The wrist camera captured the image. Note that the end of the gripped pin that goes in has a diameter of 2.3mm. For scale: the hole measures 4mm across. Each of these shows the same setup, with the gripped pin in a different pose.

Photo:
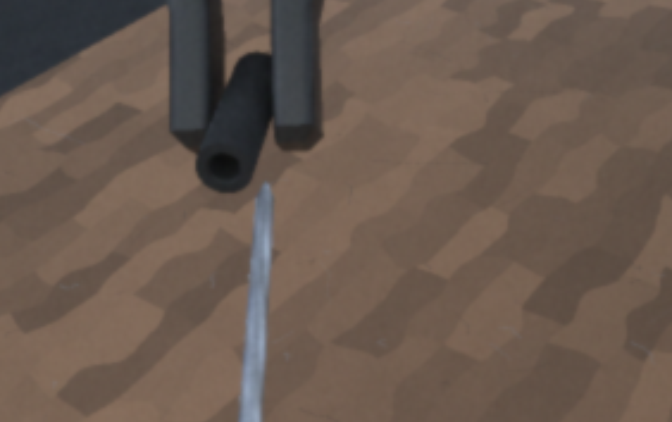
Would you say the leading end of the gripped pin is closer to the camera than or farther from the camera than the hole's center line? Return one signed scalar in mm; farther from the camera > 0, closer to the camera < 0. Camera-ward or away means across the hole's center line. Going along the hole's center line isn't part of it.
-1.8
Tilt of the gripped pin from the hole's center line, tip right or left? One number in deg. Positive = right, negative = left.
-8.0
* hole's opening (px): [224, 168]
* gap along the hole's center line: 2.1 mm

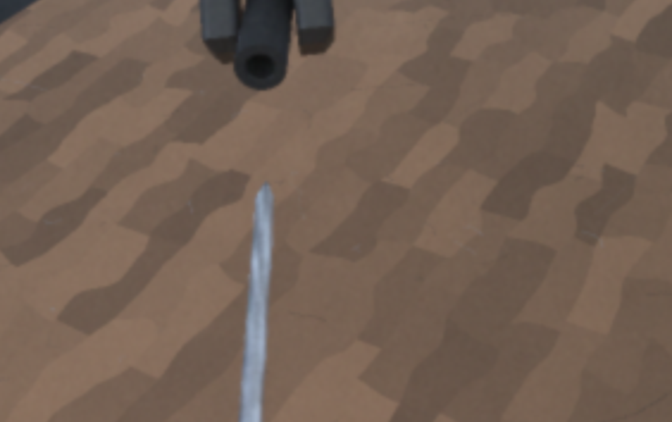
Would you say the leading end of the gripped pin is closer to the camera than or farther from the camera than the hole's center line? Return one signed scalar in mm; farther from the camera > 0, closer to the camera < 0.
2.6
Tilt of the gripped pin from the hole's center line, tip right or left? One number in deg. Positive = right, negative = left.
-1.7
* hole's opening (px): [260, 67]
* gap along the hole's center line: 22.2 mm

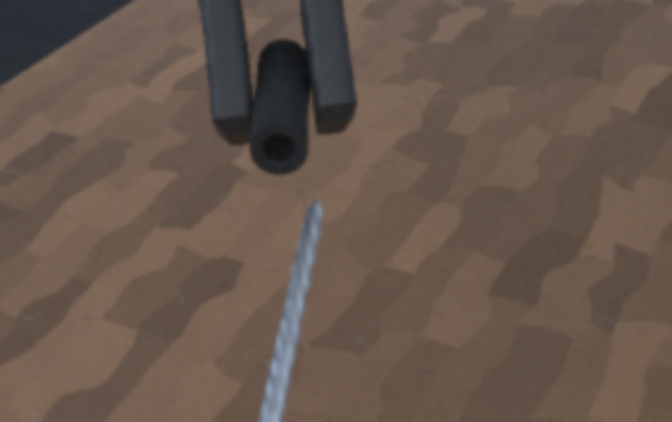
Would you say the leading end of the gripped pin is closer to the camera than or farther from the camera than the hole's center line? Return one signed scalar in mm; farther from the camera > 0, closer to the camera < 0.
3.8
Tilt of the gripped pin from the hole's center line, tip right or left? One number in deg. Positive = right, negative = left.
6.9
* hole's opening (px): [279, 149]
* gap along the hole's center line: 5.2 mm

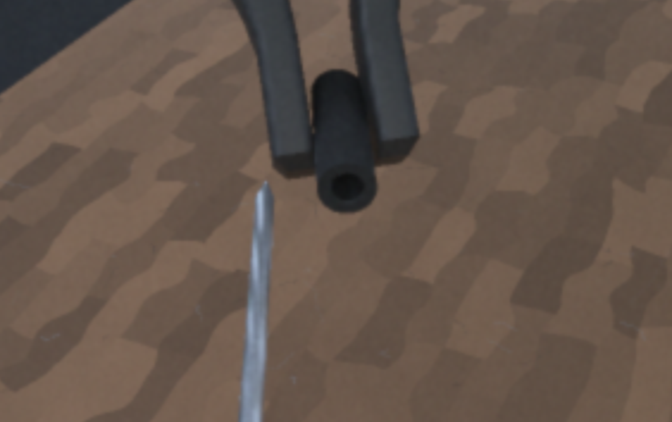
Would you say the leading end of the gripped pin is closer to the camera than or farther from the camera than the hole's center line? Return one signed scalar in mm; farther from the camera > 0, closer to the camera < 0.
-1.6
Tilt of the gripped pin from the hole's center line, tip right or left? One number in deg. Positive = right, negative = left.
2.3
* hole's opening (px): [347, 188]
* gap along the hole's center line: 0.2 mm

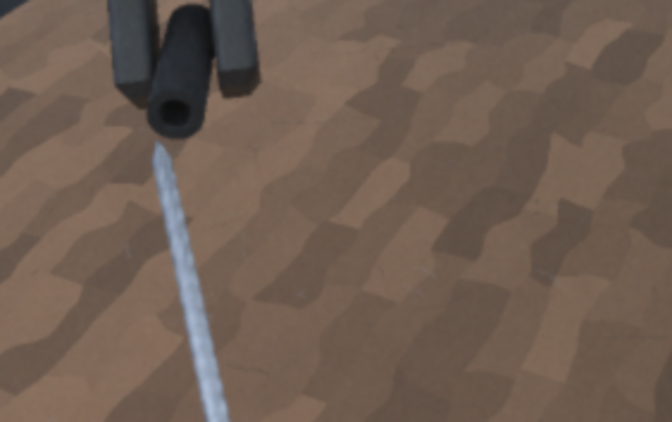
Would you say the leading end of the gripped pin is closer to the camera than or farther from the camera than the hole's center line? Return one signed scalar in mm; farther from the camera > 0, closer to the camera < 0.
-2.2
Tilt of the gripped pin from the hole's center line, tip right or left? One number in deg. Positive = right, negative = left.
-16.9
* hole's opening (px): [175, 115]
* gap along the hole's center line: 9.7 mm

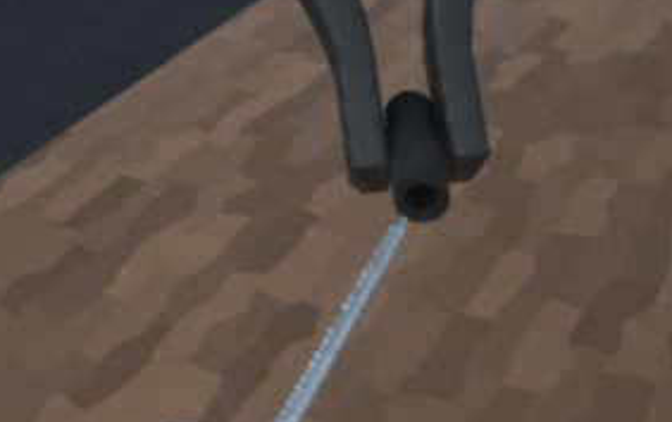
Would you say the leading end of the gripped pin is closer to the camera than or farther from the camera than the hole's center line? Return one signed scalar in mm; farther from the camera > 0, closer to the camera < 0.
-4.3
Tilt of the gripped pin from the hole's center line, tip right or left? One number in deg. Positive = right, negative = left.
20.6
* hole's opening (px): [421, 198]
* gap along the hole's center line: 10.7 mm

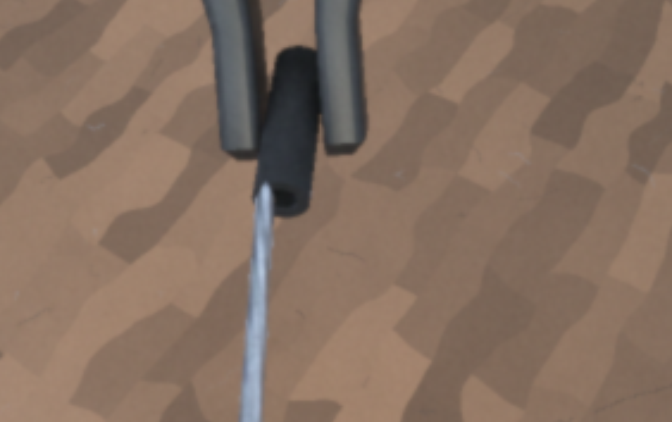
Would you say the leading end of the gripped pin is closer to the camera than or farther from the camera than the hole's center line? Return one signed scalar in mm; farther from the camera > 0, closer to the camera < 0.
-6.3
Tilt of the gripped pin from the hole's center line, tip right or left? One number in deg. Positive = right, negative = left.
-3.4
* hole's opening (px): [280, 200]
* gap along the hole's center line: 2.2 mm

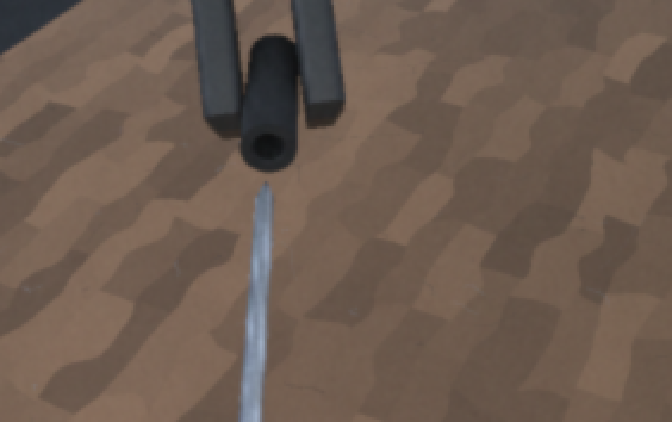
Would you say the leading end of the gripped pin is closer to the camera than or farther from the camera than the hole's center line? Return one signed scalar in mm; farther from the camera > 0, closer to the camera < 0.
0.0
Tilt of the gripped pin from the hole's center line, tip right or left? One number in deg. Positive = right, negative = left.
0.0
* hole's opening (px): [268, 148]
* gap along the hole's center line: 7.3 mm
